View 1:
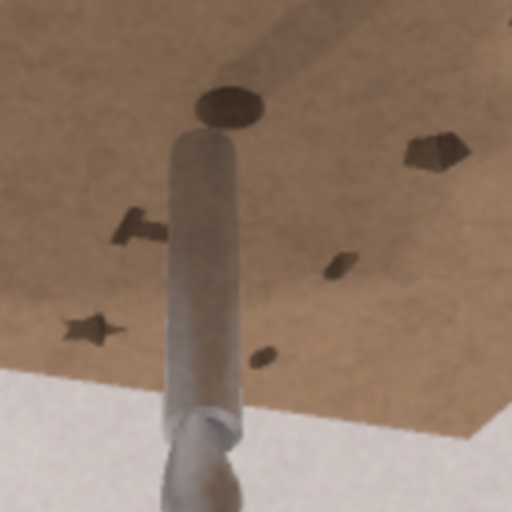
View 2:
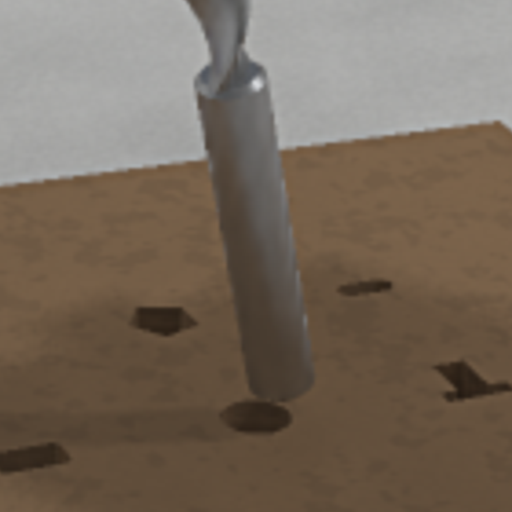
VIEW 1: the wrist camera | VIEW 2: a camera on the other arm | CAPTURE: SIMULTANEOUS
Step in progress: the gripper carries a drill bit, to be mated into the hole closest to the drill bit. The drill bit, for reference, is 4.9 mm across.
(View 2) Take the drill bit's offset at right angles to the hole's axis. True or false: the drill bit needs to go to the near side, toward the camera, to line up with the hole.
False
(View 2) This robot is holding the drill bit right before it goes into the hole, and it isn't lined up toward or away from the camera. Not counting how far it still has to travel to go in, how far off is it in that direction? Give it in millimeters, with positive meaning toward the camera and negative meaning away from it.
+1.0 mm
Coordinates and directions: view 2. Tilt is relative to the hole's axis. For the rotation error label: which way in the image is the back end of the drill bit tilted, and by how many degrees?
Left, 9°
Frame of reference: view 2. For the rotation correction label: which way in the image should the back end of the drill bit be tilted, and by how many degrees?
Right, 9°
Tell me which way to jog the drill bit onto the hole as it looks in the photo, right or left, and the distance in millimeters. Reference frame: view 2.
Left, 1.8 millimeters
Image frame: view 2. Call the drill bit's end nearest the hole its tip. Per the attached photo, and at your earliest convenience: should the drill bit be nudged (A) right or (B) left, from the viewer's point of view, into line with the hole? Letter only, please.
B
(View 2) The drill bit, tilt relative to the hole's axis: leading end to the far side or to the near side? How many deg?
12° to the far side
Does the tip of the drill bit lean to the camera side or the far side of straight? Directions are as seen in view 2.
It leans to the far side, by 12°.
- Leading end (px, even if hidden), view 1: (203, 150)
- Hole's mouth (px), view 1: (229, 108)
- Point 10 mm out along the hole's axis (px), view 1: (233, 223)
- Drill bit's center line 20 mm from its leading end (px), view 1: (202, 348)
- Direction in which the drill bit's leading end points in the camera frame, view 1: [0.01, -0.73, 0.69]
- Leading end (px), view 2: (282, 384)
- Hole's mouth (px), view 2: (256, 417)
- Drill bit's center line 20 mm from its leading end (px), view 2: (245, 164)
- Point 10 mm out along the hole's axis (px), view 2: (261, 296)
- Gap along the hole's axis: 3.3 mm
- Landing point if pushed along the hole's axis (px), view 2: (280, 424)
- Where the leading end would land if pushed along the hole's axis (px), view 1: (202, 113)
